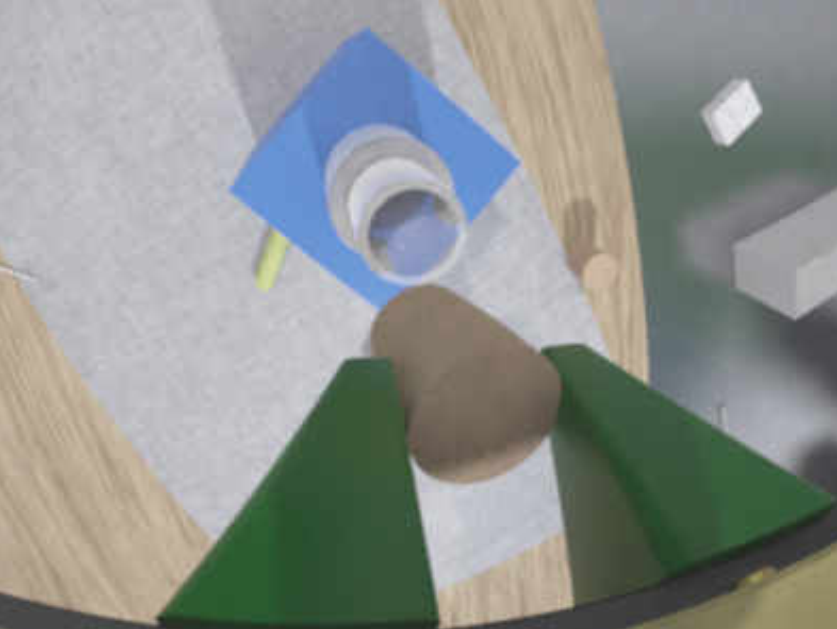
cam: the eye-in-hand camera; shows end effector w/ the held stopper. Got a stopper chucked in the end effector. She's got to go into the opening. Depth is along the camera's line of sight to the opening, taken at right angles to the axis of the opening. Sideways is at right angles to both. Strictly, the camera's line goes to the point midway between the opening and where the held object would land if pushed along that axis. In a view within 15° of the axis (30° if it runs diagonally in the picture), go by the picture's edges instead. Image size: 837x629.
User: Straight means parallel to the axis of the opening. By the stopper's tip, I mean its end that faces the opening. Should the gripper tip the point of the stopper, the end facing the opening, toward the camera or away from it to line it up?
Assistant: Away from it
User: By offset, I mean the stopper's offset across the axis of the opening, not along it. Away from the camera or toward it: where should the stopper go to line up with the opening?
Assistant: Toward it
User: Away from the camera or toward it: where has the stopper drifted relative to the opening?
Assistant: Away from it
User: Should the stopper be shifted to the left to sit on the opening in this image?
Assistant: No
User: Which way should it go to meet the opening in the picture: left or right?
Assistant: Right
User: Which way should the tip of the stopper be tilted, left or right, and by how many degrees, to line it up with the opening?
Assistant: Right, 7 degrees
